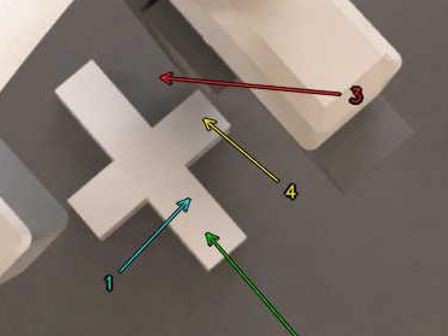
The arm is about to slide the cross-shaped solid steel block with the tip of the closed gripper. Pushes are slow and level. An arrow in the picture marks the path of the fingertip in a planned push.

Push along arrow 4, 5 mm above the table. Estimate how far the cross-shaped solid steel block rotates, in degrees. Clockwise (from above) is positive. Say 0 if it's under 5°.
-18
